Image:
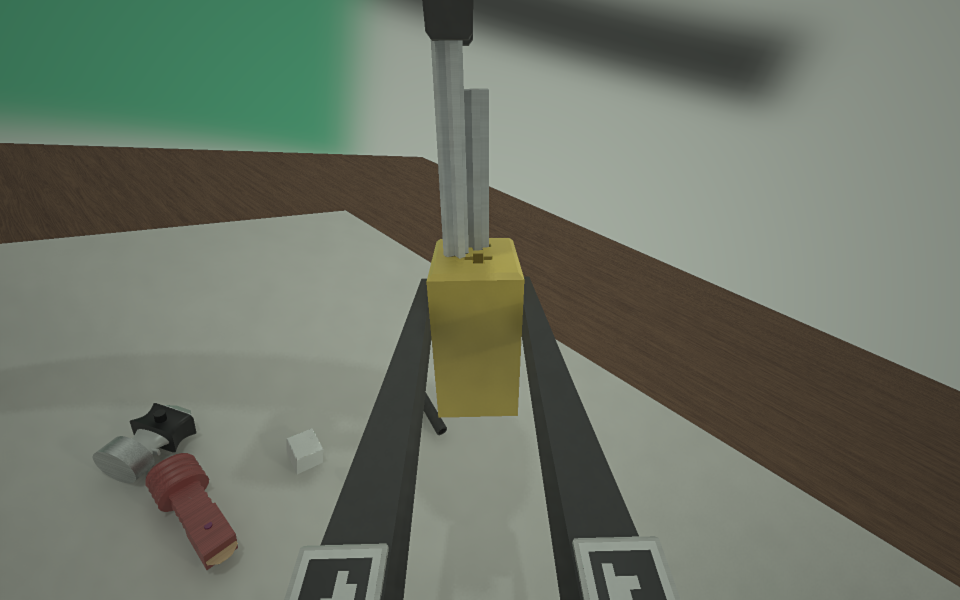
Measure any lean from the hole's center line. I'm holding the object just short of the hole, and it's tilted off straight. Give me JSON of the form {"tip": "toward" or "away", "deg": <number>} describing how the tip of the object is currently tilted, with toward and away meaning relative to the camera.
{"tip": "toward", "deg": 2.8}
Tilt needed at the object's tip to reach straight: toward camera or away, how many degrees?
Away, 2.8°
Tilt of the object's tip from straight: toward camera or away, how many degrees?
Toward, 2.8°
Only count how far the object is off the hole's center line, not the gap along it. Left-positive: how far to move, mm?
-8.7 mm
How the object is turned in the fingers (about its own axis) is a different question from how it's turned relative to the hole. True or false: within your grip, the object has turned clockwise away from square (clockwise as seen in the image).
False
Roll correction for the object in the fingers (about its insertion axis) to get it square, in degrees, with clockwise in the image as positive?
29.4°
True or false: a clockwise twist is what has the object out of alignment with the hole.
False
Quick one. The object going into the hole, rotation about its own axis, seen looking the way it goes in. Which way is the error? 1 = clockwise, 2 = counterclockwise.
2
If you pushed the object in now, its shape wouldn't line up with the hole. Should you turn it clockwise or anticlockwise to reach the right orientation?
Turn it clockwise.
